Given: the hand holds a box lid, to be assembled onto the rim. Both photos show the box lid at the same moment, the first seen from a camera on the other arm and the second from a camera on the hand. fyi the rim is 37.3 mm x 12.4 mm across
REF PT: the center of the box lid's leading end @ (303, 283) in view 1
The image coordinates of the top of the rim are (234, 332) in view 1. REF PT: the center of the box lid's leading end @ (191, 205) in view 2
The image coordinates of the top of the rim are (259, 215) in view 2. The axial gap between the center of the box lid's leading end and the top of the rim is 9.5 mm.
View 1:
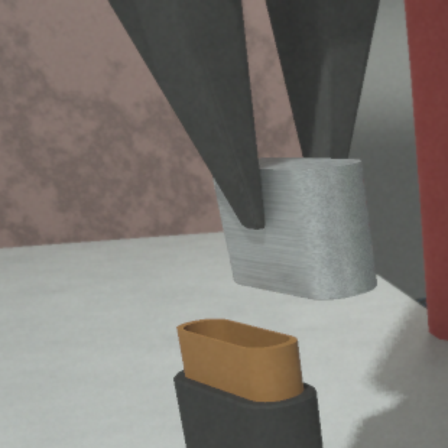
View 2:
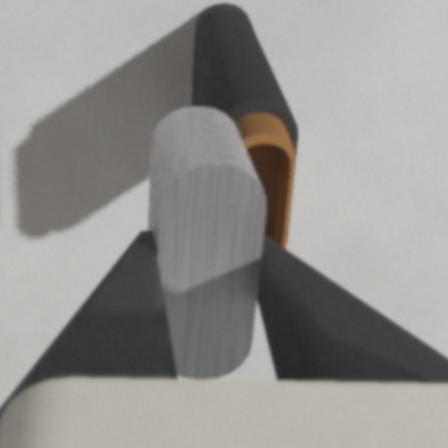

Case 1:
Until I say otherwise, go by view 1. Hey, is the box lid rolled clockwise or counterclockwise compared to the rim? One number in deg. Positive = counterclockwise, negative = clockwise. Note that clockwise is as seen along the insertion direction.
-1

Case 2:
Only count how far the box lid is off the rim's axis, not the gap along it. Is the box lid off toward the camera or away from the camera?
away from the camera

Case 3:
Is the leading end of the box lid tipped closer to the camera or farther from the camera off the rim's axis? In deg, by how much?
2° farther

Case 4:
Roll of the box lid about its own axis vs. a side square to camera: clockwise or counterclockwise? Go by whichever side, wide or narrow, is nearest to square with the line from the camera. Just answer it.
counterclockwise
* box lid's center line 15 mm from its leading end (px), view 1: (292, 216)
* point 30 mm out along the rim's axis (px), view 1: (213, 194)
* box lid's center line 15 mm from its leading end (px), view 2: (200, 244)
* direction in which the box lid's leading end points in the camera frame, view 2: [0.02, -0.38, 0.93]
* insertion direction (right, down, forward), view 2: [0.08, -0.37, 0.92]
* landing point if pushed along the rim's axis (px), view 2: (189, 183)
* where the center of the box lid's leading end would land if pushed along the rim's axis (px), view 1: (308, 323)

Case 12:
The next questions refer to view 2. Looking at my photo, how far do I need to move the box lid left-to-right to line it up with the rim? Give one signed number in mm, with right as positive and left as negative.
+13 mm
